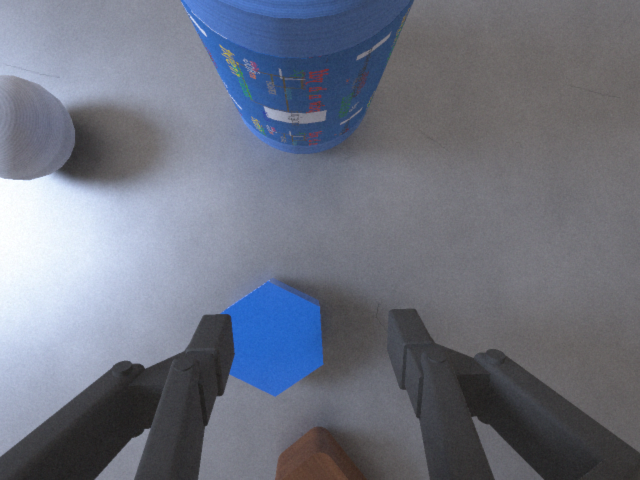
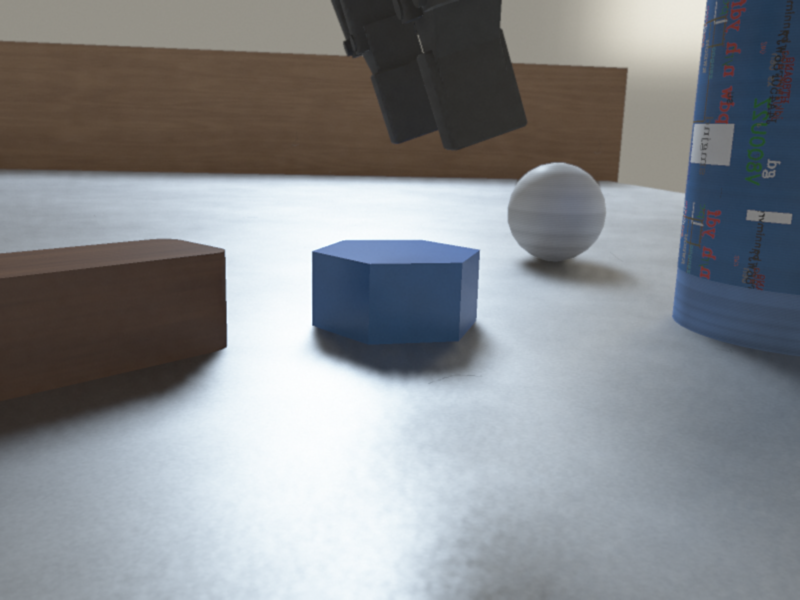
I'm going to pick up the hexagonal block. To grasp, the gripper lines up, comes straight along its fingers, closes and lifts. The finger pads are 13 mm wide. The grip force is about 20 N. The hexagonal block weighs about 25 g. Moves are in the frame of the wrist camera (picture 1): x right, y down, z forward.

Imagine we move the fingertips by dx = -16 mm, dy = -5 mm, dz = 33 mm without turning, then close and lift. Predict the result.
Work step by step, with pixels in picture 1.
Open fingertips: (212, 302) and (335, 298)
Their height above the table: 17 mm
Way in: clear.
The fingers overlap it by 6 mm from their tips.
Width at the pads: 39 mm
Once gripped, the pads press on it head-on.
Weight: about 25 g
Center of mass: (274, 333)
The pads can hold that.
Answer: It's held firmly, and lifts cleanly.

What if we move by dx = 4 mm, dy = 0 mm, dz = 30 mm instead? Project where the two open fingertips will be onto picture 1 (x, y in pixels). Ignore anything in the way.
(261, 317) and (385, 313)

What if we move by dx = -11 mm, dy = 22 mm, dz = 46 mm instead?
(231, 360) and (344, 357)

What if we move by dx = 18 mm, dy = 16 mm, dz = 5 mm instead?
(289, 378) and (437, 373)

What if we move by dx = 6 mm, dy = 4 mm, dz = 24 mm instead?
(262, 329) and (392, 325)

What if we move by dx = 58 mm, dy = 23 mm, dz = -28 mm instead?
(439, 452) and (633, 444)

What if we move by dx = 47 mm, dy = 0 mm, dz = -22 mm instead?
(392, 355) and (577, 349)

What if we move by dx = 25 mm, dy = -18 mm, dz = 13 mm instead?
(310, 275) and (449, 271)
